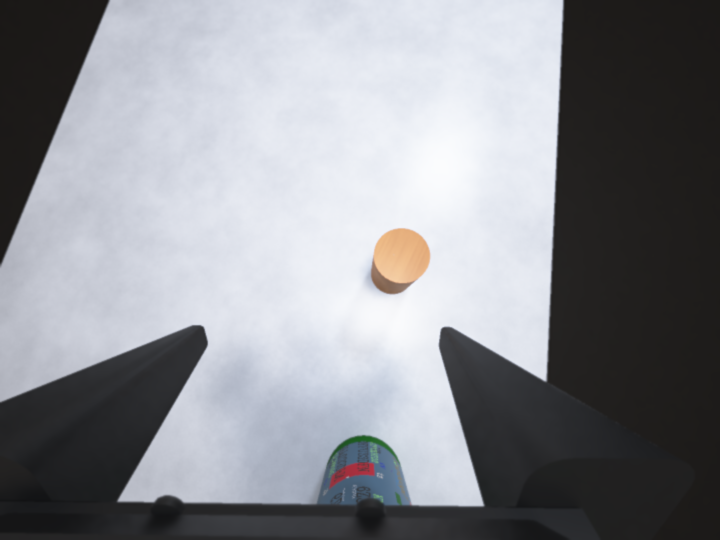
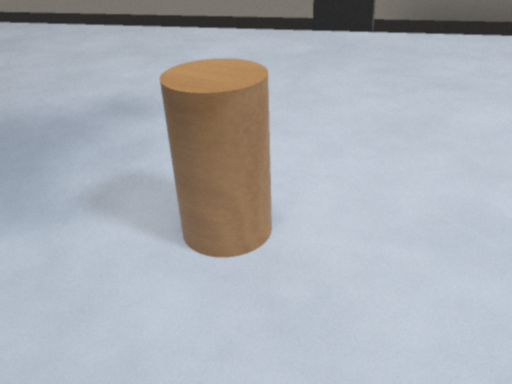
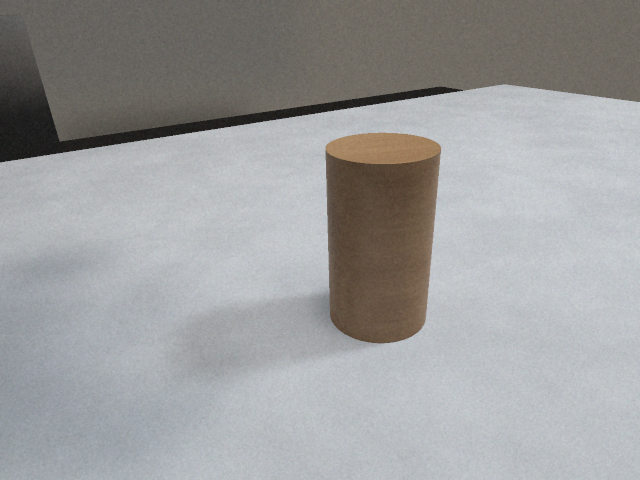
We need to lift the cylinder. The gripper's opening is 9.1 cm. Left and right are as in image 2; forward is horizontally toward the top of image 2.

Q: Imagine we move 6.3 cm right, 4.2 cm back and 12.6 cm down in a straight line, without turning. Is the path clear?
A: Yes
